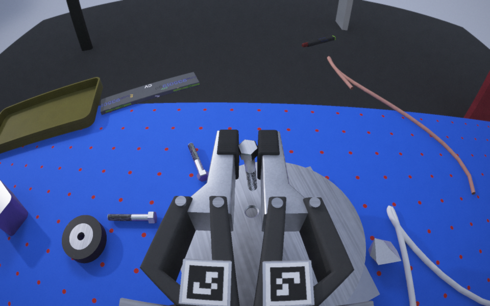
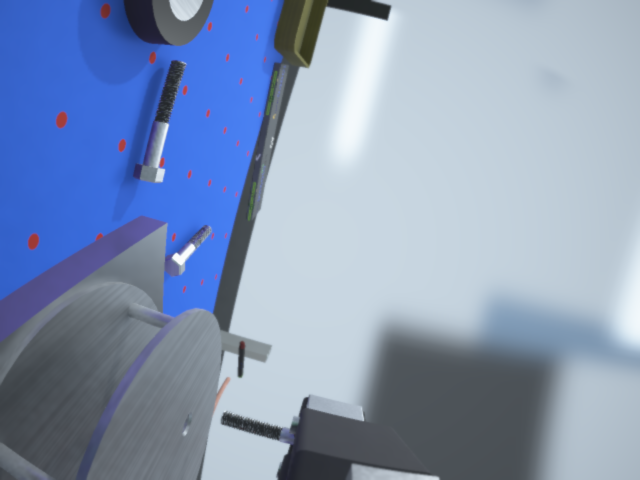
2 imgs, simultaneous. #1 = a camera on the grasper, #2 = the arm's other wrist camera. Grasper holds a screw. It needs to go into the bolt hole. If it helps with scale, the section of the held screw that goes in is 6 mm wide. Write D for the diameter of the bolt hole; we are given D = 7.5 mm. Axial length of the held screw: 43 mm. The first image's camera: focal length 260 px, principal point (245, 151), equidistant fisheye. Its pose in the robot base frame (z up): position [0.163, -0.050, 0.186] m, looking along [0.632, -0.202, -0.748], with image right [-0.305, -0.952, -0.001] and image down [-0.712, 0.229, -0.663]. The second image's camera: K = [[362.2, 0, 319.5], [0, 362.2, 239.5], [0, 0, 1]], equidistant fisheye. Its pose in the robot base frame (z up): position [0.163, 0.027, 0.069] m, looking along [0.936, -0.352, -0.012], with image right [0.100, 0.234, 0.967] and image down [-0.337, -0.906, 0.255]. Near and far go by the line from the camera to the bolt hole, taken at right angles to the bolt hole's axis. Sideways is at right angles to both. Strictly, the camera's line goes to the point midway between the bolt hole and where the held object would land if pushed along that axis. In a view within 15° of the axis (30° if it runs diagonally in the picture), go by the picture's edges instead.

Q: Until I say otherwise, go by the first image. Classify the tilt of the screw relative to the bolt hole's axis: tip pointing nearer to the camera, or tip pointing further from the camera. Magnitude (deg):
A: further, 7°

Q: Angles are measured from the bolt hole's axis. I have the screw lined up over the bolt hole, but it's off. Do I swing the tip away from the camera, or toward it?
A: Toward the camera.

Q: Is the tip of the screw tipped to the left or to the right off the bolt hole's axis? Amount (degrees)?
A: right, 4°

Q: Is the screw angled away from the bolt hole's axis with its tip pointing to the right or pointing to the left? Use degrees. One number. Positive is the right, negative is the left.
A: +4

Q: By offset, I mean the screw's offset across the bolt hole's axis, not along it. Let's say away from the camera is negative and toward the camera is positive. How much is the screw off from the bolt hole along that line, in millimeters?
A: -12 mm

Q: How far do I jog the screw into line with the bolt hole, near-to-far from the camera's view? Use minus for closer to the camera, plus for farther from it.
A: -12 mm
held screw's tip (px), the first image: (252, 186)
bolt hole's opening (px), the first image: (251, 211)
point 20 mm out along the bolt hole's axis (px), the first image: (252, 194)
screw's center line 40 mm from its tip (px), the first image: (248, 150)
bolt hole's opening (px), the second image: (187, 424)
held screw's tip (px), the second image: (223, 417)
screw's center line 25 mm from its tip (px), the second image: (288, 436)
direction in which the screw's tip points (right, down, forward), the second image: [-0.97, -0.19, 0.13]
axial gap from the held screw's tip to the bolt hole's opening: 10 mm
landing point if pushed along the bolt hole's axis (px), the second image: (198, 409)
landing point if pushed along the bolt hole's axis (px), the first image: (252, 195)
